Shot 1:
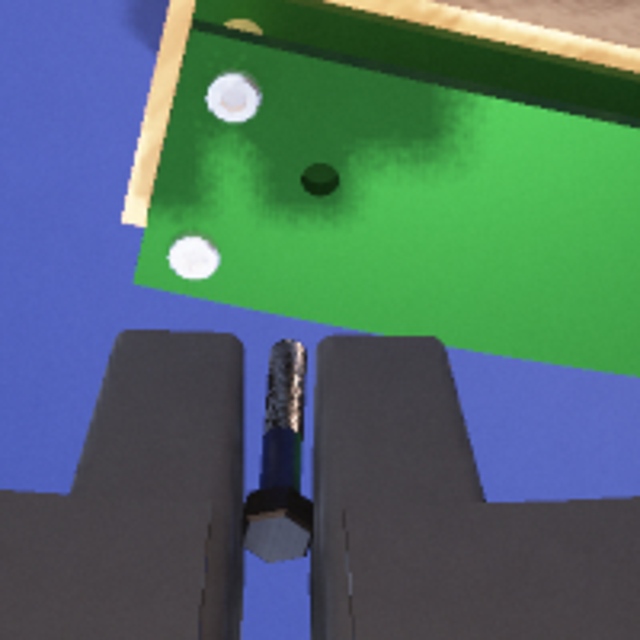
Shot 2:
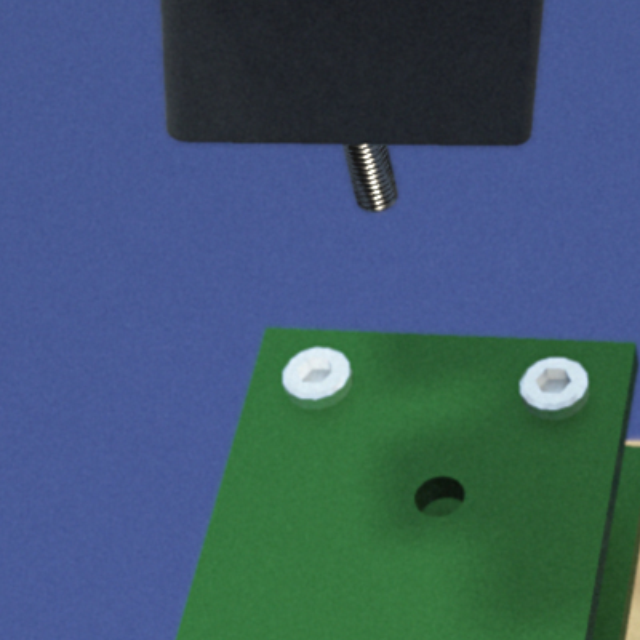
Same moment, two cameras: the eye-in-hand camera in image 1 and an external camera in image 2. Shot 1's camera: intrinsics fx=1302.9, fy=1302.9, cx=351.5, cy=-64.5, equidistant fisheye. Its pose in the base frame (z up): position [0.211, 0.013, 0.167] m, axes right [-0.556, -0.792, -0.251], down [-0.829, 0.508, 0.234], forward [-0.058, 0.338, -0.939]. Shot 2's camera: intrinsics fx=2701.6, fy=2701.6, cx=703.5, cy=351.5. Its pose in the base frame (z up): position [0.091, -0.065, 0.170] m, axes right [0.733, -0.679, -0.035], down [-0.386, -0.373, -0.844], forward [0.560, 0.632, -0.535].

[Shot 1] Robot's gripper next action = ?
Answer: Shift the held screw 0.0030 m right. Then push it straight in.
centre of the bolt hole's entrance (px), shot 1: (320, 179)
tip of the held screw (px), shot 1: (288, 352)
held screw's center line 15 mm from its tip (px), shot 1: (280, 477)
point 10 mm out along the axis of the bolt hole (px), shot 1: (322, 232)
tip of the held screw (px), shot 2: (377, 198)
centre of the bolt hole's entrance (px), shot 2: (439, 496)
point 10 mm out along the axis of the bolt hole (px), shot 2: (419, 411)
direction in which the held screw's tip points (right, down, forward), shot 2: [0.07, 0.67, 0.74]
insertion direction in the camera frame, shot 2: [0.07, 0.65, 0.76]
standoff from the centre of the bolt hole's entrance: 0.0290 m
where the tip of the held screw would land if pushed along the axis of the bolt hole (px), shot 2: (440, 464)
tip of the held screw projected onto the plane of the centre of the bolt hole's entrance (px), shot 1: (290, 177)

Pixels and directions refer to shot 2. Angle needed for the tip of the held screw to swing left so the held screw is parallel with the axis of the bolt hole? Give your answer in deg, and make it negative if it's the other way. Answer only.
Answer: 0

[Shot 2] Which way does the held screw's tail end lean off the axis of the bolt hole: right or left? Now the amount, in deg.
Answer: 0°
